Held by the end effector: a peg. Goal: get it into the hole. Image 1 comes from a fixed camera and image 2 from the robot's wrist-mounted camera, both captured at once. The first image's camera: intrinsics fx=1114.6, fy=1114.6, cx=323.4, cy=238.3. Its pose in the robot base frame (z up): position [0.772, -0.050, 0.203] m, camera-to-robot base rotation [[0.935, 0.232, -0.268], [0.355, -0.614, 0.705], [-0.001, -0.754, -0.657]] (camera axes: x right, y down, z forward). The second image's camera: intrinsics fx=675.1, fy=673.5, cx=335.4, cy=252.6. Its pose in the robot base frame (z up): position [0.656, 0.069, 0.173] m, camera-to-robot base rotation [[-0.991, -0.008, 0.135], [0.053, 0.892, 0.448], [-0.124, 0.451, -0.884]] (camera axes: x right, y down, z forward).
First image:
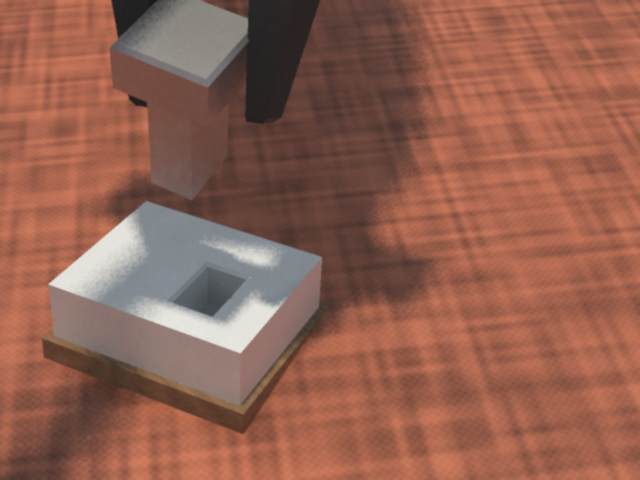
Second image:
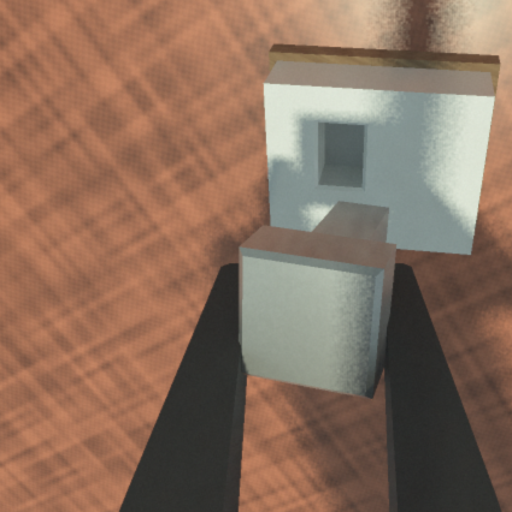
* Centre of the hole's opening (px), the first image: [210, 288]
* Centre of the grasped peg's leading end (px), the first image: [190, 169]
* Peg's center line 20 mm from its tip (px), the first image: [189, 104]
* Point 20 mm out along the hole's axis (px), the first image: [209, 218]
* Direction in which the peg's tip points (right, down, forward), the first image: [-0.08, 0.65, 0.76]
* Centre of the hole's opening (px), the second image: [340, 157]
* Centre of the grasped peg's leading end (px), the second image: [361, 241]
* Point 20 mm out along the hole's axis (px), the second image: [328, 198]
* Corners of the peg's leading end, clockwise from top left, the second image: [338, 200], [389, 207], [382, 280], [334, 272]
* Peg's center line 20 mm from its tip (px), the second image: [337, 278]
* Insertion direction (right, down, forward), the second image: [0.13, -0.56, 0.82]
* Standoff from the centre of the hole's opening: 28.3 mm
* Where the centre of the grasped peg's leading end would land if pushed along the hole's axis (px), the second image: [372, 177]
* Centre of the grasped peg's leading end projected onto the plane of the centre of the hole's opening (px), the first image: [191, 268]

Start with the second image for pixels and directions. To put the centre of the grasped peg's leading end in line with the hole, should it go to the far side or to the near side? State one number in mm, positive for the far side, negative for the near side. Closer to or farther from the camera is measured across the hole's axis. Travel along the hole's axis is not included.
-3.4

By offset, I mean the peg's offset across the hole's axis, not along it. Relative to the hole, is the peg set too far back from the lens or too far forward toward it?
Too far back from the lens, 3.4 mm.

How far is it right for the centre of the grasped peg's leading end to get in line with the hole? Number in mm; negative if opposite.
-8.6

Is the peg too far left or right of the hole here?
right

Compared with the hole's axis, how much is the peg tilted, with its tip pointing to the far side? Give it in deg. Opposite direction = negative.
11
